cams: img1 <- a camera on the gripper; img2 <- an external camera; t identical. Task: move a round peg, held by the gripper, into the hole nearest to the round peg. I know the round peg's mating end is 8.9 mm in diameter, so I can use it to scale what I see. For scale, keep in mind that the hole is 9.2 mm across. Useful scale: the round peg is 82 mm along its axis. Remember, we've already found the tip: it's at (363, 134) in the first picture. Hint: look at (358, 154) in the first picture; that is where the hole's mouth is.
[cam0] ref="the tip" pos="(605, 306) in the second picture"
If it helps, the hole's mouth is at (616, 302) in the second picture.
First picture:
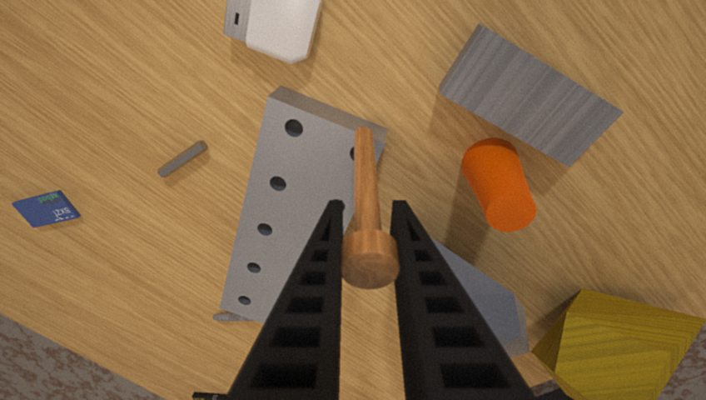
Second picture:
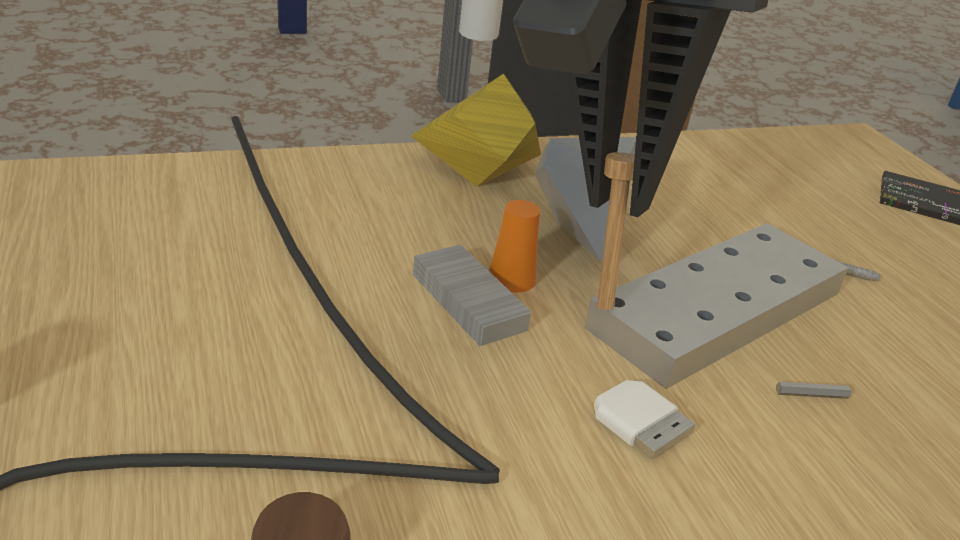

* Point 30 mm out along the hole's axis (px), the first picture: (350, 183)
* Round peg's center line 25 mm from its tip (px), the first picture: (364, 163)
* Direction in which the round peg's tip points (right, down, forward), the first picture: [0.00, -0.62, 0.78]
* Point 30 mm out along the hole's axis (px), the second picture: (628, 255)
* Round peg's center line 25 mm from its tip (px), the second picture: (610, 263)
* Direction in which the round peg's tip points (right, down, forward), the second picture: [-0.05, 0.91, 0.41]
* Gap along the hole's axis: 2.1 mm
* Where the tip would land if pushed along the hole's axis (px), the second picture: (604, 310)
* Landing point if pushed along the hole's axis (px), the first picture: (364, 133)

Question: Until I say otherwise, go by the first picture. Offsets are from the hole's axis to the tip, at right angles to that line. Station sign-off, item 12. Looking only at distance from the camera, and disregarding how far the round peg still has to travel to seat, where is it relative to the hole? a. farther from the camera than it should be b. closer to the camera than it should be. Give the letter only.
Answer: b

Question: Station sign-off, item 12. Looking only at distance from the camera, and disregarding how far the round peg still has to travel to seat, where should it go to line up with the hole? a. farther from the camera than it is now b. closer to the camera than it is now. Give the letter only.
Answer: a

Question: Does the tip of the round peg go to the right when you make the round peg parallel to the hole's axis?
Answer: Yes

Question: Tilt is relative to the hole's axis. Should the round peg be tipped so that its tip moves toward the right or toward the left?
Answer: Its tip should move toward the right.

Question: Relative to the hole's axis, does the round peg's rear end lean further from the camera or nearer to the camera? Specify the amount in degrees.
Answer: 4° further

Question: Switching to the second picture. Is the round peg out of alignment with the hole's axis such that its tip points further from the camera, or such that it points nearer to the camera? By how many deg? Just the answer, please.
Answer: 8° nearer

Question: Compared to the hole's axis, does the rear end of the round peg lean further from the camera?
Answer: Yes
